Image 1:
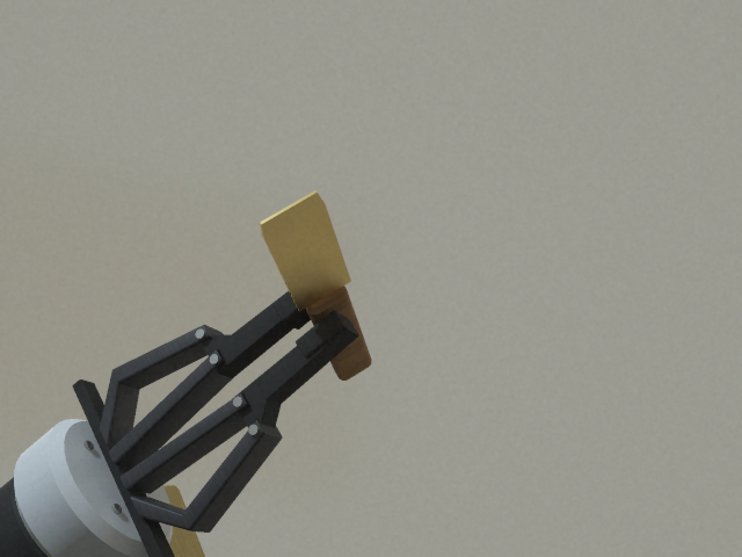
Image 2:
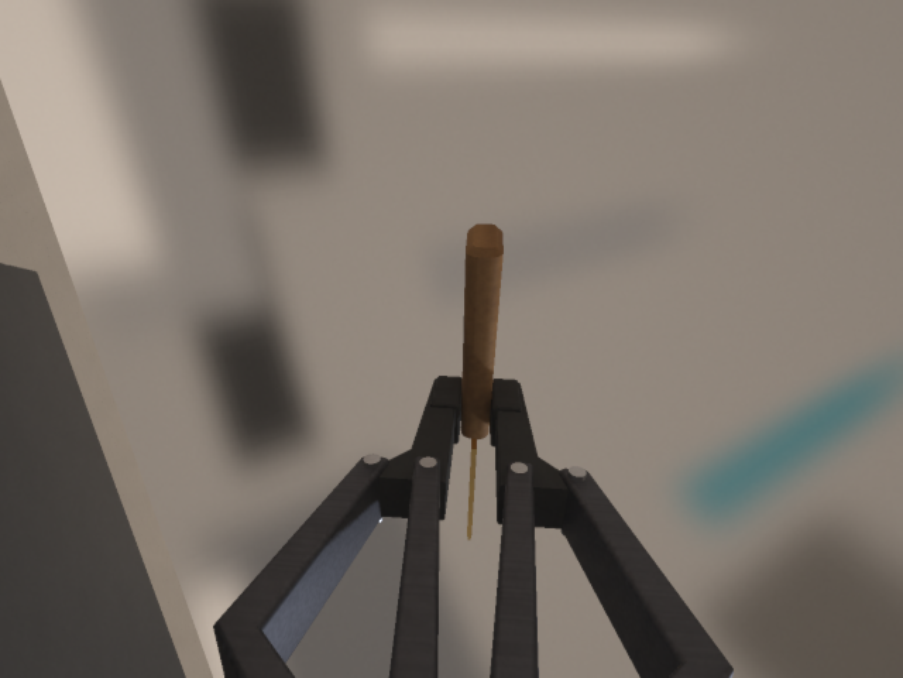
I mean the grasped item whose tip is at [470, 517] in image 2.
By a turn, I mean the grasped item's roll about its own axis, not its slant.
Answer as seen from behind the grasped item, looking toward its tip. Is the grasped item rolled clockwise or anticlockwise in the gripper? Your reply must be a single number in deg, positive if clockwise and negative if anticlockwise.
0.0
